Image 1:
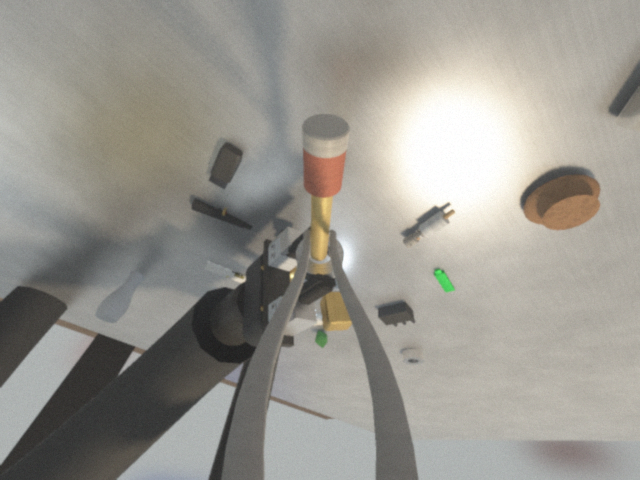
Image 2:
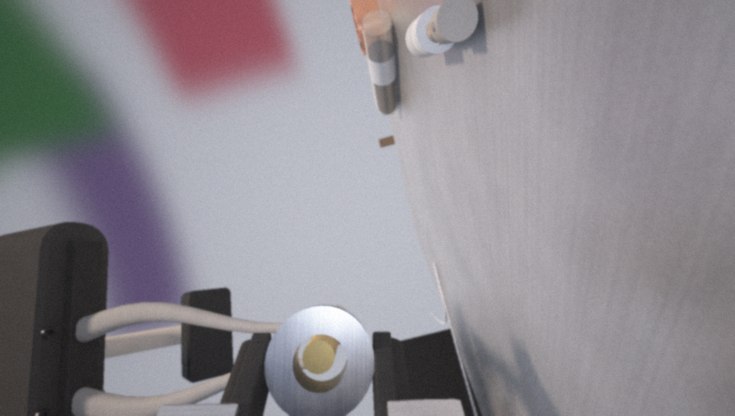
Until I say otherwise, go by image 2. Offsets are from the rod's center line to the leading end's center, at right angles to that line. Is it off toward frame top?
Yes

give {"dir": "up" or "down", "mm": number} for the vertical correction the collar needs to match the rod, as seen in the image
{"dir": "down", "mm": 1}

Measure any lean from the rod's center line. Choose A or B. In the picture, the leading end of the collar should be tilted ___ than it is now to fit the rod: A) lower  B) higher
B

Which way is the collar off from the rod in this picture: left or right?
right
